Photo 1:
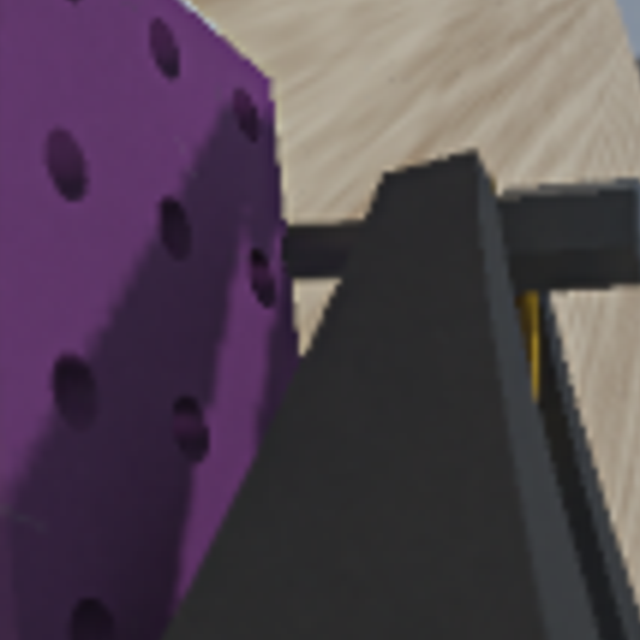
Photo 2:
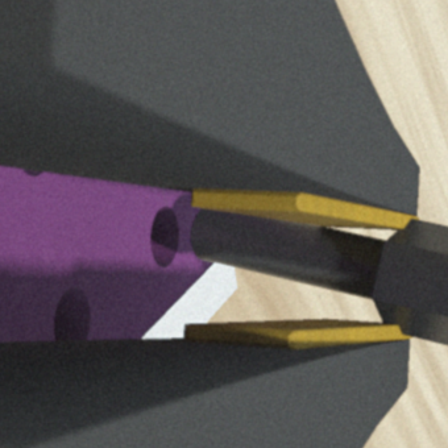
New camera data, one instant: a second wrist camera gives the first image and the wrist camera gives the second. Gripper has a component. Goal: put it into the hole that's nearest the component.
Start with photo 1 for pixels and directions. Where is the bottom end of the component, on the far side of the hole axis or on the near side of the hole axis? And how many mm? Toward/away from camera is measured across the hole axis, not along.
0.7 mm to the far side
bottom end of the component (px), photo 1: [291, 252]
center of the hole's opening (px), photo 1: [261, 278]
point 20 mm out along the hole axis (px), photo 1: [439, 234]
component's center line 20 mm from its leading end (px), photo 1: [478, 242]
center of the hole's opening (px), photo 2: [164, 236]
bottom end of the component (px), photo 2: [205, 230]
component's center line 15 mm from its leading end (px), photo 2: [329, 258]
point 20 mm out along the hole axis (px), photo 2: [344, 246]
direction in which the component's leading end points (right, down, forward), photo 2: [-0.91, -0.20, 0.37]
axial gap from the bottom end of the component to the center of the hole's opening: 3.7 mm
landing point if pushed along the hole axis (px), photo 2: [173, 228]
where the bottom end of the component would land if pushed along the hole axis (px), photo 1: [260, 259]
